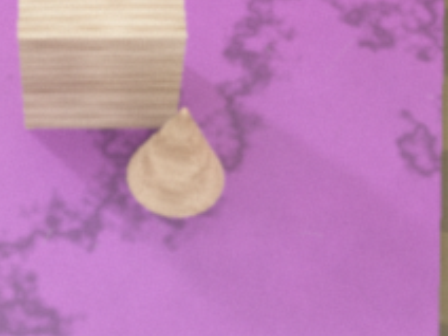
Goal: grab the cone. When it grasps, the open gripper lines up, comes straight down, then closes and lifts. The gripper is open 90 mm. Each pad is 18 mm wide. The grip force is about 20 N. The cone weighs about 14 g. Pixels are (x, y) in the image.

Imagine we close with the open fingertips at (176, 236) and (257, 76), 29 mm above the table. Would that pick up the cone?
No.
